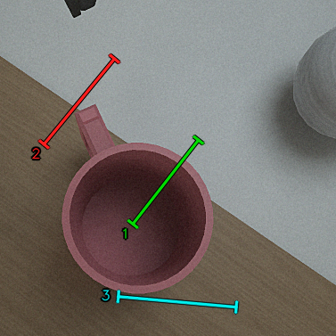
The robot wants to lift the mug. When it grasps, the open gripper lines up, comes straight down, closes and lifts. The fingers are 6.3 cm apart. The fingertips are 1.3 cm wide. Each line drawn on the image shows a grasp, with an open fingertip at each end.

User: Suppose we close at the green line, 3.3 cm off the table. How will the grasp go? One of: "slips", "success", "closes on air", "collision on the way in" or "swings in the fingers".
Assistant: success
